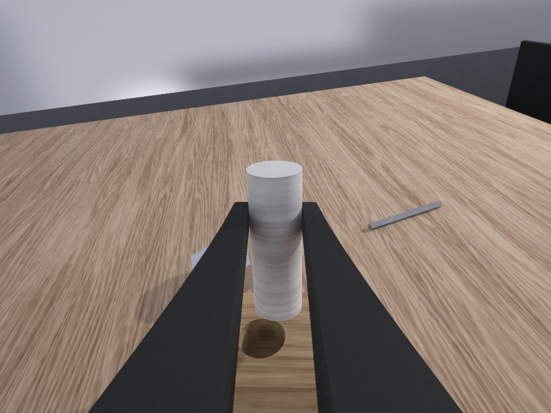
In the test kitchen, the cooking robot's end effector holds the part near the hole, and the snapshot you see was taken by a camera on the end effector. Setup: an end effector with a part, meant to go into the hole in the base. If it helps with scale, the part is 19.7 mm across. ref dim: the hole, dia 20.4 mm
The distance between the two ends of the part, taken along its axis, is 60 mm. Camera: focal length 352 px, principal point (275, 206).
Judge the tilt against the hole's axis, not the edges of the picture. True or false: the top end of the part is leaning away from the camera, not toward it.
True

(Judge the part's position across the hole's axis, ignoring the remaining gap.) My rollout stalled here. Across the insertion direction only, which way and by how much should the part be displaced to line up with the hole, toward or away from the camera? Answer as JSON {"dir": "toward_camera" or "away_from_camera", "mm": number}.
{"dir": "toward_camera", "mm": 3.8}

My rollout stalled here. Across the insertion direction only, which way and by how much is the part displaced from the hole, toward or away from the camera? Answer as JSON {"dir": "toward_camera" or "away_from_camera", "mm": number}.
{"dir": "away_from_camera", "mm": 3.8}
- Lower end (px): (278, 304)
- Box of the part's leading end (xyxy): [254, 290, 301, 321]
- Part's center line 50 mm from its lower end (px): (274, 193)
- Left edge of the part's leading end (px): (254, 307)
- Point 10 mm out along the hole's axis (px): (258, 321)
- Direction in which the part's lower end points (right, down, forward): [0.03, 0.91, 0.40]
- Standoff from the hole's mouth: 13.7 mm
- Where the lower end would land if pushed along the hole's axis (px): (281, 326)
